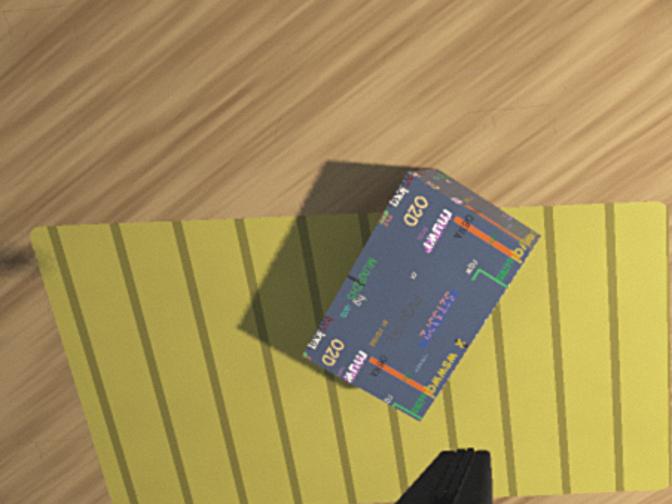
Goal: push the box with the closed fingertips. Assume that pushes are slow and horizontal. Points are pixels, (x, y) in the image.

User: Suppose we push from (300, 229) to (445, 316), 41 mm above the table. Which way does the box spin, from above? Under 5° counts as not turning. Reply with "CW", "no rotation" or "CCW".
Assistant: no rotation
